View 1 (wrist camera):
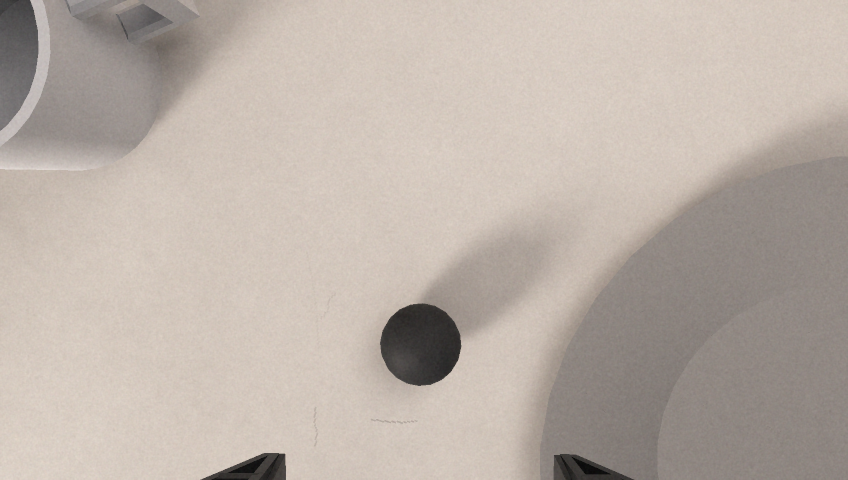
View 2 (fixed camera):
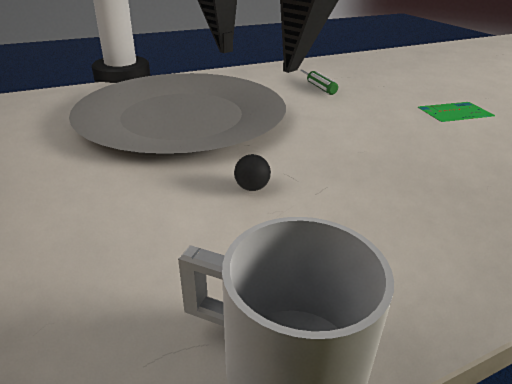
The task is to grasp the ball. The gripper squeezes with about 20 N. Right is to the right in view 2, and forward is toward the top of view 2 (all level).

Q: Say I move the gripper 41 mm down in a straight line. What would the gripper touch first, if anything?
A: Nothing
